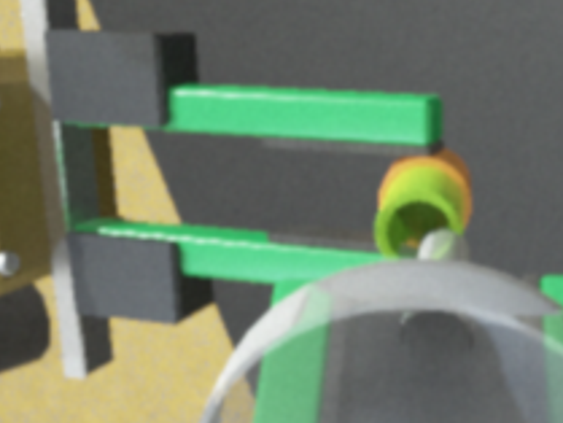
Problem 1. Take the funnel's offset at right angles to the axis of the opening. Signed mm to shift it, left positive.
4.8 mm
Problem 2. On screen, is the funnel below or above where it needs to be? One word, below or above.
below
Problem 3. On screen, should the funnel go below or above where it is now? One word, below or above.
above
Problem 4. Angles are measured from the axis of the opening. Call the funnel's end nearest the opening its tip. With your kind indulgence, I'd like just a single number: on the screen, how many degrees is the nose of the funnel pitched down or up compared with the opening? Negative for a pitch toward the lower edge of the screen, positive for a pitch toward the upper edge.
+7°
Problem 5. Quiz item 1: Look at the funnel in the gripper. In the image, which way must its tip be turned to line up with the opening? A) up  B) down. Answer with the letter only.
B
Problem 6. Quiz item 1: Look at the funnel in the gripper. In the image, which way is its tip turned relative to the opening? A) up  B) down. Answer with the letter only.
A
